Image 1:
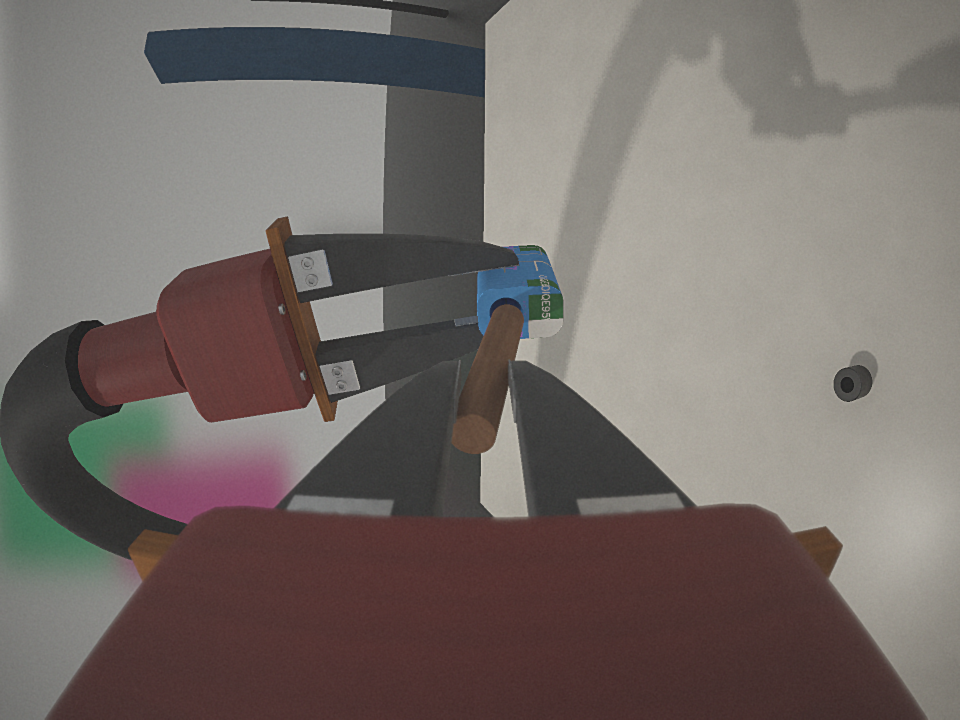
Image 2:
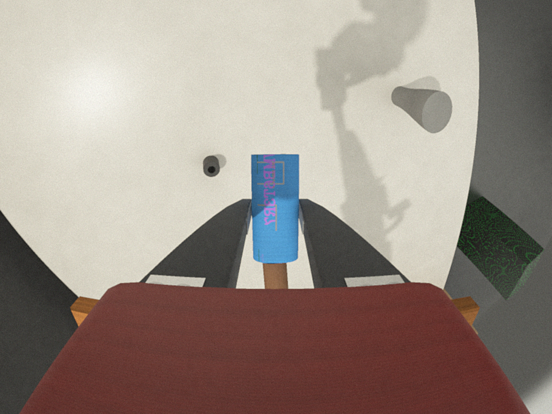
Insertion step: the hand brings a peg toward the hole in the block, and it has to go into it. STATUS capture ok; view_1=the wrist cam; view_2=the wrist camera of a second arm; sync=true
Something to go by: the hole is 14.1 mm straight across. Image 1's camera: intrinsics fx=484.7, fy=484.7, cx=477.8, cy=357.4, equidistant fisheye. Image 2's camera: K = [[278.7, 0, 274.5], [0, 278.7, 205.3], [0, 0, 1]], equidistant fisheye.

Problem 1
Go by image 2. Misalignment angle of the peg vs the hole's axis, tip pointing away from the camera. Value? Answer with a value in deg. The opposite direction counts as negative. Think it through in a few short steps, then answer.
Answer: Tip at (274, 260)
10 mm back along its center line: (275, 277)
If it were straight, that would be at (274, 276)
The difference has a component of 1.2 px nearer to the camera
At about 0.75 px/mm, that's 1.2 / 0.75 = 1.6 mm
Its tail end leans asin(1.6 / 10) = 9° that way, so its tip points further from the camera
=> 9

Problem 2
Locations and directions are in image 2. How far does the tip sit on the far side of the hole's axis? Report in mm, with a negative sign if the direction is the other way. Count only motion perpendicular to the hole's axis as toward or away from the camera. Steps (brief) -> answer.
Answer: Image 2: tip at (274, 260), hole at (277, 254)
Image 1: tip at (507, 319), hole at (505, 312)
Let g be the gap along the axis, d the offset away from image 2's camera, and s the offset to the right in image 2
s ≈ -1.5 mm
In image 2 it looks 3.5 mm out along the axis: 0.93 g - 0.36 d = 3.5
In image 1 it looks 0.4 mm across the axis (right is positive): 1.0 d + 0.01 s = 0.4
Solving: g = 3.9 mm, d = 0.4 mm
=> 0.4

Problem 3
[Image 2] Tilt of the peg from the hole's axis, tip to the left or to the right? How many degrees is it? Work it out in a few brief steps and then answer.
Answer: Tip at (274, 260)
10 mm back along its center line: (275, 277)
If it were straight, that would be at (274, 276)
The difference has a component of 1.2 px to the right
At about 1.74 px/mm, that's 1.2 / 1.74 = 0.7 mm
Its tail end leans asin(0.7 / 10) = 4° that way, so its tip points to the left
=> left, 4°
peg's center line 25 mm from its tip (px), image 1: (499, 346)
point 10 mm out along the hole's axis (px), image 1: (507, 323)
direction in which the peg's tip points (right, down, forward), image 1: [0.18, -0.46, 0.87]
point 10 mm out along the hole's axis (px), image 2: (277, 271)
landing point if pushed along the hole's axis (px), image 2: (274, 254)
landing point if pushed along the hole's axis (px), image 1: (507, 315)

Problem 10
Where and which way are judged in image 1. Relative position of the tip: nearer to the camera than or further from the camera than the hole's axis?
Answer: further
